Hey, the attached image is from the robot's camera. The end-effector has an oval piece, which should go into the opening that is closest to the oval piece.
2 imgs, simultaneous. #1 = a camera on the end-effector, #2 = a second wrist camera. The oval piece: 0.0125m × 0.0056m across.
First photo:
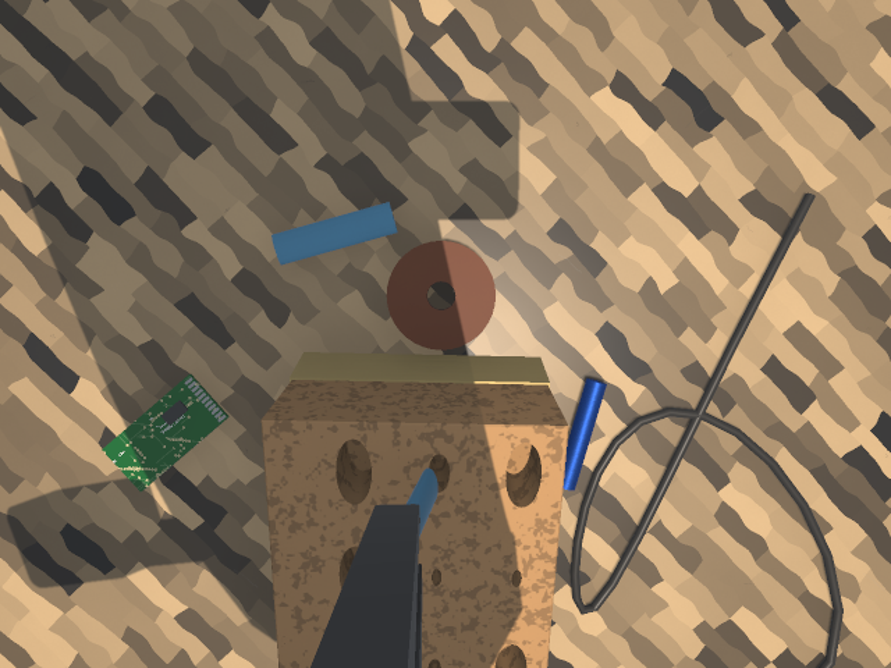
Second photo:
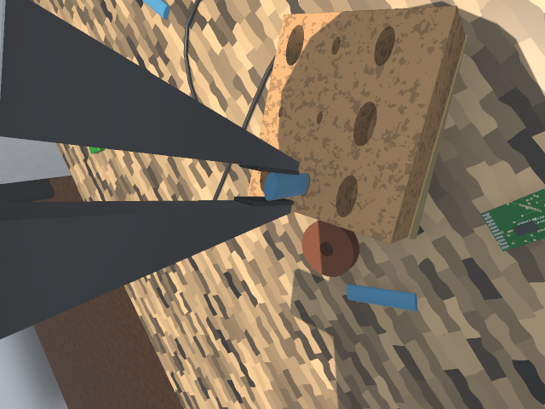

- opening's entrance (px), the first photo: (438, 474)
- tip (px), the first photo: (429, 486)
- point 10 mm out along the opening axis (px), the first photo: (438, 491)
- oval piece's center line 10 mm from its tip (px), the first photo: (420, 504)
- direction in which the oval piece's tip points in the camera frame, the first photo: [0.22, -0.25, 0.94]
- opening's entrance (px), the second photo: (304, 184)
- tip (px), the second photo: (303, 183)
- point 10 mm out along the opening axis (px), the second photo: (295, 184)
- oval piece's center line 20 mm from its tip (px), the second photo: (292, 184)
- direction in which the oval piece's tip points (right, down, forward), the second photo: [0.38, -0.08, 0.92]
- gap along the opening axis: 5.9 mm
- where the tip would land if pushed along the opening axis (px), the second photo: (308, 184)
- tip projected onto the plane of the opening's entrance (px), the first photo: (429, 476)

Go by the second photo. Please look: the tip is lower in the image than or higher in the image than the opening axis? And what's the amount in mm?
0.4 mm higher

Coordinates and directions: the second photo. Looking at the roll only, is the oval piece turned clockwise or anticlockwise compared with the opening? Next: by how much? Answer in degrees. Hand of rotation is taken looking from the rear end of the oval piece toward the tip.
2° anticlockwise

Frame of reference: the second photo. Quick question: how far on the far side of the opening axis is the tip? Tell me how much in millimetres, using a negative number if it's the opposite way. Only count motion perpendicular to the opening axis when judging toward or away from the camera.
-3.1

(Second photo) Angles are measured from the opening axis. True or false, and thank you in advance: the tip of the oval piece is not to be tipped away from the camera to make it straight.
True

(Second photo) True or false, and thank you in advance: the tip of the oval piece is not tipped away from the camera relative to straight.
False

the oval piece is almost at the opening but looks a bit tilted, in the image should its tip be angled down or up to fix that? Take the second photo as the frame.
its tip should be angled down.

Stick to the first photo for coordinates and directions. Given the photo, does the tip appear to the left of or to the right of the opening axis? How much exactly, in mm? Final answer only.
2.9 mm left

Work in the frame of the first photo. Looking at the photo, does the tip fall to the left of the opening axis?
yes
